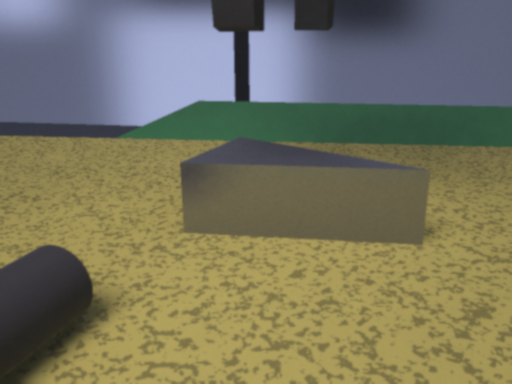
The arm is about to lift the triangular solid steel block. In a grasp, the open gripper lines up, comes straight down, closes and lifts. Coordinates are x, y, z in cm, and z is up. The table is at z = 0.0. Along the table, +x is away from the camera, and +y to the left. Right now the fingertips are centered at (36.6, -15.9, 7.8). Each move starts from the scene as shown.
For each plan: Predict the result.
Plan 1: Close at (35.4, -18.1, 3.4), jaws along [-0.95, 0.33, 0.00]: The fingers miss it, and close on air.
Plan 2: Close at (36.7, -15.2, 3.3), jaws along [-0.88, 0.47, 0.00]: The fingers miss it, and close on air.
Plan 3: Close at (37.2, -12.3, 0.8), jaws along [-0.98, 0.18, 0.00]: It slips out as the fingers close.
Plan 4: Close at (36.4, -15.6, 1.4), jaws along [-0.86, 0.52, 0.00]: It's held firmly, and lifts cleanly.
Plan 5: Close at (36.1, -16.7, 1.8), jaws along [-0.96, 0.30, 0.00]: It's held firmly, and lifts cleanly.
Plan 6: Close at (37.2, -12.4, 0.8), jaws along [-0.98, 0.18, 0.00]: It slips out as the fingers close.
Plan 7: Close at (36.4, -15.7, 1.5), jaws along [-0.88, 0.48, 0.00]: It's held firmly, and lifts cleanly.
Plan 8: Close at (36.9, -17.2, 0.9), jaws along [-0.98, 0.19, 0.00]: It's held firmly, and lifts cleanly.
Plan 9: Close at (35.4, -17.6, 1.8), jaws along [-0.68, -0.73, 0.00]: A finger hits the triangular solid steel block on the way in.
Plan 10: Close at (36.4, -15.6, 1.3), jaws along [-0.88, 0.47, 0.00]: It's held firmly, and lifts cleanly.
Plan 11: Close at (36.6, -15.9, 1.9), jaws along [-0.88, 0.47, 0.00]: It's held firmly, and lifts cleanly.
